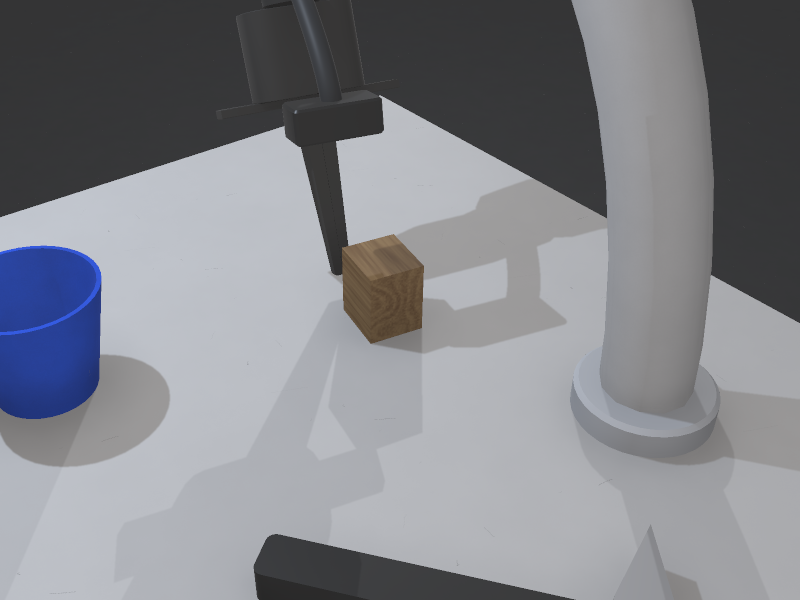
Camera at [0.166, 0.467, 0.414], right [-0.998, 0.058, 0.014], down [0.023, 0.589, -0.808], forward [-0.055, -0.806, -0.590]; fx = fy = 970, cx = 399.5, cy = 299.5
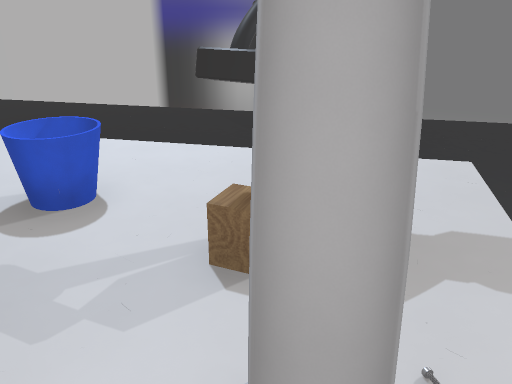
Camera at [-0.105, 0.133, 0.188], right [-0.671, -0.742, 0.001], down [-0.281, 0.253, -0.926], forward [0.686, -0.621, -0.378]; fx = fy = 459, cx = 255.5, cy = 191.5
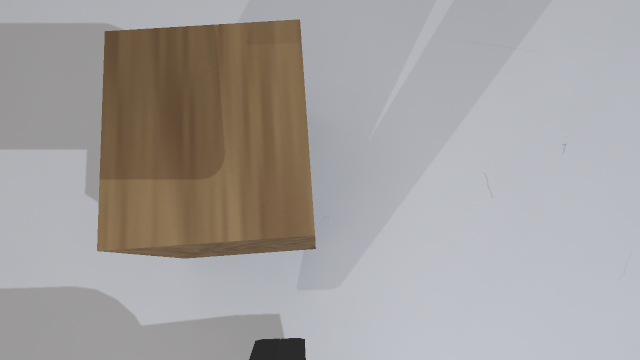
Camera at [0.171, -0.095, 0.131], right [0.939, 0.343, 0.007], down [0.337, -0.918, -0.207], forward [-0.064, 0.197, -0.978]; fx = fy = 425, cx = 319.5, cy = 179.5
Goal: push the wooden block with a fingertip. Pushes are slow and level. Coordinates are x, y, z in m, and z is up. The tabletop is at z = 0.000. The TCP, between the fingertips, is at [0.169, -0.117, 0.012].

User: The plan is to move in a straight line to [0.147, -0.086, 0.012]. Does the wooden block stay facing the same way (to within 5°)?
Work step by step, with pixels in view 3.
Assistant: The push goes from [281, 348] to [248, 210].
In view 3, it goes mostly up.
The center of mass is at [231, 161]. Projected to the push's height, it's at [241, 174].
The push's line passes through the center of mass.
Pushing up, through the center of mass, slides it with almost no turn.
Answer: Yes.

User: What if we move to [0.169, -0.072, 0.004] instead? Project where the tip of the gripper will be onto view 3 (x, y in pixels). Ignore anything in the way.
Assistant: [336, 197]

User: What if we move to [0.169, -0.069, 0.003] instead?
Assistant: [339, 188]
